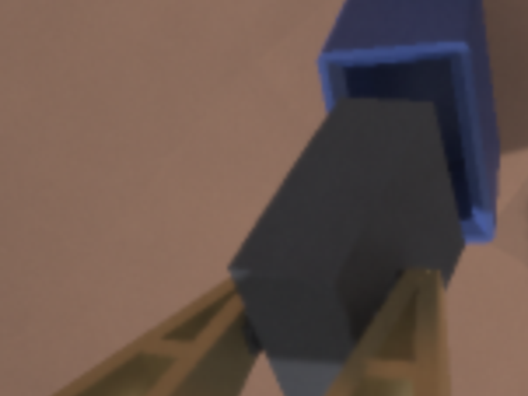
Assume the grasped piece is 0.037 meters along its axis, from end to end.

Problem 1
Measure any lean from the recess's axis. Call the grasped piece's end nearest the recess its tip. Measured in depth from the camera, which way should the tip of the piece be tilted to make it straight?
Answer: Away from the camera
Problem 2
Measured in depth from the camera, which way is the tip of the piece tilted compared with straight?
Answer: Toward the camera
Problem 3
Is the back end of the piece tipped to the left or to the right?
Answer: left
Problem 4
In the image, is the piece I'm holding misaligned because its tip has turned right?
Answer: Yes
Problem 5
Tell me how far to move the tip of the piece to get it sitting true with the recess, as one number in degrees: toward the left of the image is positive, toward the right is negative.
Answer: 11°
